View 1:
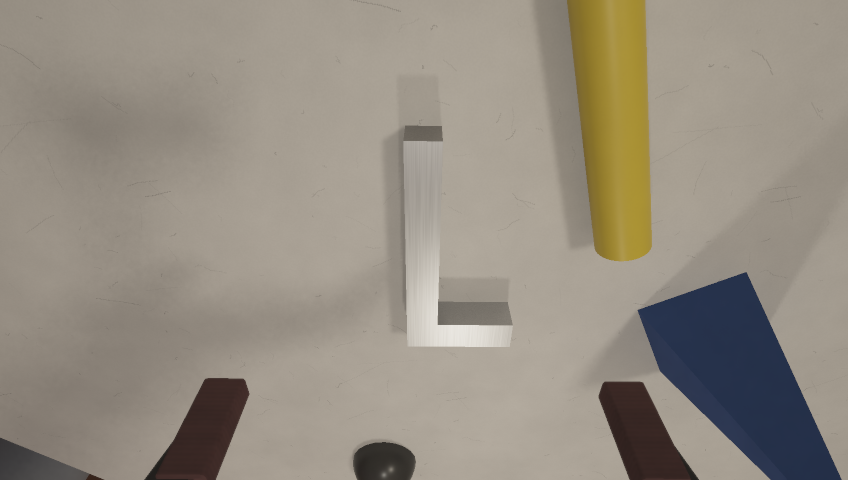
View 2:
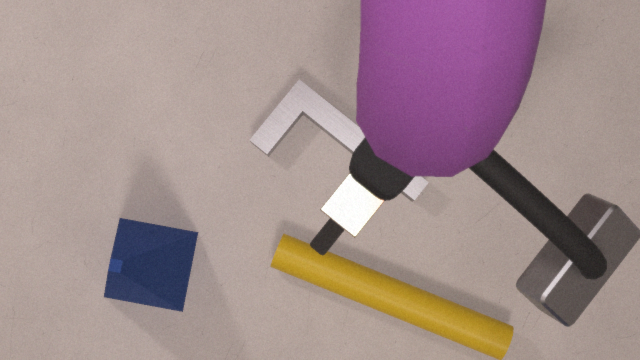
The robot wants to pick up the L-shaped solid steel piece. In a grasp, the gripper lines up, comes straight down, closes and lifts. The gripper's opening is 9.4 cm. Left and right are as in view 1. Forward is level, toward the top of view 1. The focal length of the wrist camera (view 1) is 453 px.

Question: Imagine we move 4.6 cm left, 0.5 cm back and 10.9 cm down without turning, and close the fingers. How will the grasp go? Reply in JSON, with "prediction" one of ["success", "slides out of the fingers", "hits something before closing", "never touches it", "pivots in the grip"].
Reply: {"prediction": "hits something before closing"}
